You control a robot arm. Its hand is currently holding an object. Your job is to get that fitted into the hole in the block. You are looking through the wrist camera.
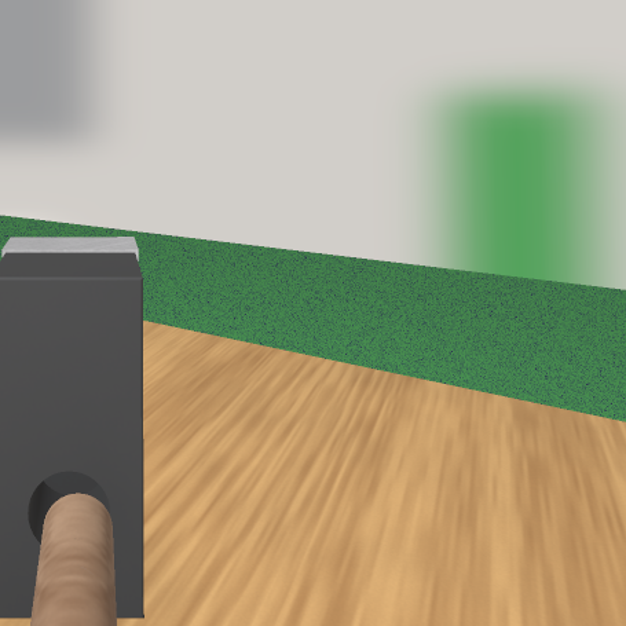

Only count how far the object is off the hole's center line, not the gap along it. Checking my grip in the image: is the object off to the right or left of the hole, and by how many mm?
Right, 2.1 mm
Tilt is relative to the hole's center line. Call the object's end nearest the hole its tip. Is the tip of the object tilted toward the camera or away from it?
away
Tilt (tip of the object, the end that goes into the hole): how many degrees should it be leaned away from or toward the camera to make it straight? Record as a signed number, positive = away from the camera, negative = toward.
-2°
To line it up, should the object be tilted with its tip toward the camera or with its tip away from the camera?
Tilt it 2° with its tip toward the camera.
